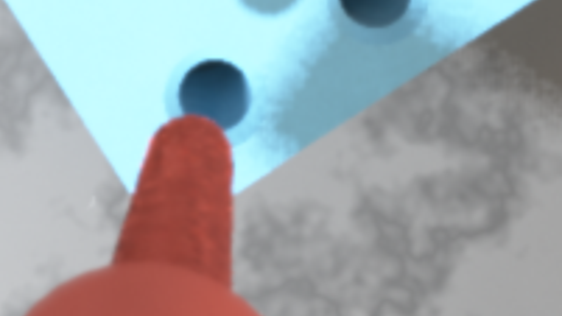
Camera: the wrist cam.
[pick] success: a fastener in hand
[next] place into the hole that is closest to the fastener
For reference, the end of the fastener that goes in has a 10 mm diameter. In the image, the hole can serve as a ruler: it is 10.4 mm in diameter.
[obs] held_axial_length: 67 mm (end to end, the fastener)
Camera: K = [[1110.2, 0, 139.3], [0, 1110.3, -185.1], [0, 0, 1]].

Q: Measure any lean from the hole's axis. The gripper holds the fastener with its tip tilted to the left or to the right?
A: The tip is tilted to the right.
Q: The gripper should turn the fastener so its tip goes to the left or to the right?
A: So the tip goes to the left.
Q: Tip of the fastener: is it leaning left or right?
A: Right.
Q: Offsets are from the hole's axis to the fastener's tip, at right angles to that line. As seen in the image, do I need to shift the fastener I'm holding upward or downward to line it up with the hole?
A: downward
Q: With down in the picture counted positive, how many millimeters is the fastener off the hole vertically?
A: -1 mm
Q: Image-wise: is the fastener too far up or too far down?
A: Too far up
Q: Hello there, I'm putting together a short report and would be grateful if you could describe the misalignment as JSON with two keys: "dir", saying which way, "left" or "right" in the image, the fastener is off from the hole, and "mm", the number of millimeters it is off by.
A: {"dir": "left", "mm": 5}
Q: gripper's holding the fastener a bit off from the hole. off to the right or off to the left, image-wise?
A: to the left
